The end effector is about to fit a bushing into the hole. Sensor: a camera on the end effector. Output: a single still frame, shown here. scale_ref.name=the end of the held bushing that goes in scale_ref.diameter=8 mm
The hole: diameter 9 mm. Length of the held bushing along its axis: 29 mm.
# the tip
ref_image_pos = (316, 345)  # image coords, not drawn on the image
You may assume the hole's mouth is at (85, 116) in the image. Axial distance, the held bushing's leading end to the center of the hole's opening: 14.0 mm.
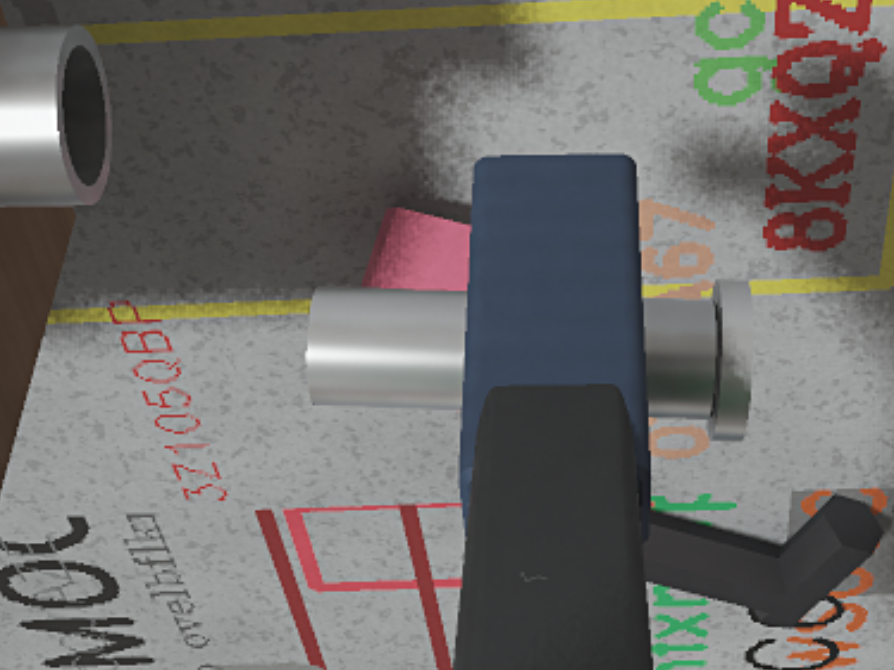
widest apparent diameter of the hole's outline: 141 px
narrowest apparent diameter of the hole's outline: 43 px
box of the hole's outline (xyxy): [62, 45, 106, 185]
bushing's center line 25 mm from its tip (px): (690, 359)
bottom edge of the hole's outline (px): (88, 185)
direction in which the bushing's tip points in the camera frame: [-1.00, -0.04, 0.00]
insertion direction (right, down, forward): [-1.00, 0.02, 0.02]
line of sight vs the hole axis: 72.8°
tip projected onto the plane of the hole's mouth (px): (108, 349)

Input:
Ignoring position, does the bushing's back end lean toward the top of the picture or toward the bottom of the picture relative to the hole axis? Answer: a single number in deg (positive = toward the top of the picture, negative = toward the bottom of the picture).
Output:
-3.0

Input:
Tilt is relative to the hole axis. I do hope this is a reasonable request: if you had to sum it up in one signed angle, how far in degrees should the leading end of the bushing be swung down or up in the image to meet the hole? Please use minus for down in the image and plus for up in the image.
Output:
-3.0°

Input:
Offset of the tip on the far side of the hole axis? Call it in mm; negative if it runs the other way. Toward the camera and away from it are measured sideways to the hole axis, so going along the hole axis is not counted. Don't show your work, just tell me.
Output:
2.7

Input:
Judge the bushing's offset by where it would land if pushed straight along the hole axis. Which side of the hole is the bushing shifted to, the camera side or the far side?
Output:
The far side, 2.7 mm.

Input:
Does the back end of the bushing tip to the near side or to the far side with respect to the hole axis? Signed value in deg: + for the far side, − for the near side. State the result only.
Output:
0.6
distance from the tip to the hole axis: 15.5 mm
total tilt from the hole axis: 3.1°
